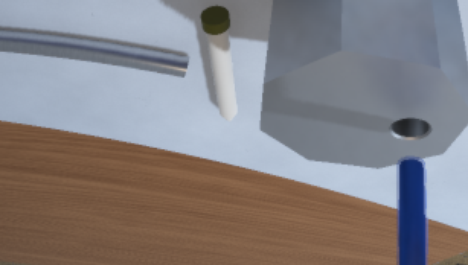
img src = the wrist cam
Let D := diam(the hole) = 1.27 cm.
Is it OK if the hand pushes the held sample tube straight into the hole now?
Yes. It's lined up and straight, so slide it straight in.

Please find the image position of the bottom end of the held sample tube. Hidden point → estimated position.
(411, 162)

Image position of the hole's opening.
(410, 129)

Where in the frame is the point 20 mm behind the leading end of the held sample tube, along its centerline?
(412, 219)

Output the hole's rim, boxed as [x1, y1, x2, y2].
[391, 119, 429, 139]

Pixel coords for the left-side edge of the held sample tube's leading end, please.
(398, 162)

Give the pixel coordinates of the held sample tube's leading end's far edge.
(411, 167)

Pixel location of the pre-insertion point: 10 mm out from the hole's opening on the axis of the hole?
(411, 155)

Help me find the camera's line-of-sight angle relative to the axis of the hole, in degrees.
59

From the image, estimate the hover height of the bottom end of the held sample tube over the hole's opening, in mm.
12

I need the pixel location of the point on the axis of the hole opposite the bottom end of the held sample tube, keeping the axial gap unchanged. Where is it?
(411, 160)

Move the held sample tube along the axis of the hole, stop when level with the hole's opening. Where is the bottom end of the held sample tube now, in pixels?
(409, 131)
